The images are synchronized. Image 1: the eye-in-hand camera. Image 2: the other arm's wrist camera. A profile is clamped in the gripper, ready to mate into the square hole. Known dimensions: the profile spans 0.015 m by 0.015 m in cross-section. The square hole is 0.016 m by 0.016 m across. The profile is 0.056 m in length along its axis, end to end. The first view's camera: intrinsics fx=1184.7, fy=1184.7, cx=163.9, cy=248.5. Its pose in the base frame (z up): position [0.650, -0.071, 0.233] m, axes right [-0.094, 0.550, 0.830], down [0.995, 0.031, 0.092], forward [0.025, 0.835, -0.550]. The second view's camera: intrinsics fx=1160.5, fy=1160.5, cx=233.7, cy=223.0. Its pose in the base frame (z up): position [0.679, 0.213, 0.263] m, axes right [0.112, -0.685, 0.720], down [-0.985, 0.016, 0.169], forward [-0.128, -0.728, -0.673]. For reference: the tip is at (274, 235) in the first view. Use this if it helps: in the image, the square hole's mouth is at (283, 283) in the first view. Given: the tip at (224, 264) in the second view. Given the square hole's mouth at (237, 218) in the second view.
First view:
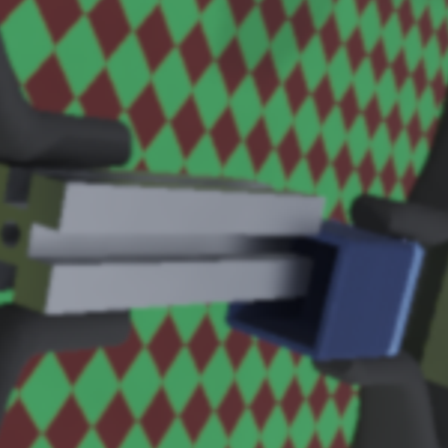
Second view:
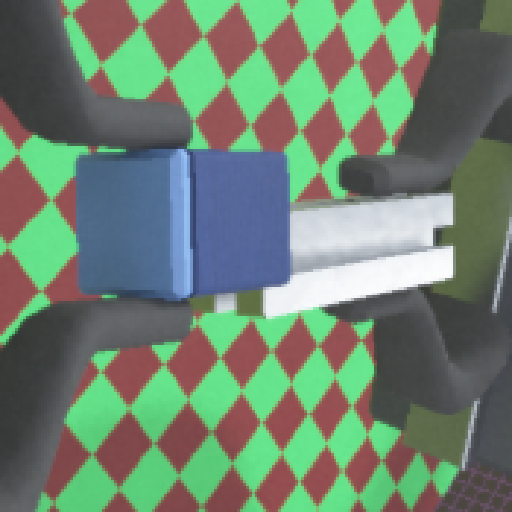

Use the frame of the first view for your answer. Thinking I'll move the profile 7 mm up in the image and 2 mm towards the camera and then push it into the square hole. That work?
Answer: No. That move goes the wrong way. Swing the profile's back end 3 deg up in the image, pivoting on its tip. Shift the profile 7 mm down in the image and 2 mm towards the camera. Then push it straight in.

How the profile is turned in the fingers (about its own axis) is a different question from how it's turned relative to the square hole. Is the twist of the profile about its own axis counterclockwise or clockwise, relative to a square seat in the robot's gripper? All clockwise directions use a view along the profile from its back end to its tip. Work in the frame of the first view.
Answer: clockwise

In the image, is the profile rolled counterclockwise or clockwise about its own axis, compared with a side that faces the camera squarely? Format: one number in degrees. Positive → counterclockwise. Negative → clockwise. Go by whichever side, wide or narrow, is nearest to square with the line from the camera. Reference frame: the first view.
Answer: -13
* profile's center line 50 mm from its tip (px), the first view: (46, 234)
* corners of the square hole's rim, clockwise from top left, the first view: (254, 220), (339, 246), (314, 350), (230, 318)
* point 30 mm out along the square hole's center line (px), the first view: (158, 280)
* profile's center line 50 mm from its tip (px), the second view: (400, 236)
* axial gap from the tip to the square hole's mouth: 1 mm
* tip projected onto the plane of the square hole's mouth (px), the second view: (221, 264)
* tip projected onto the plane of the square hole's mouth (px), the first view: (276, 235)
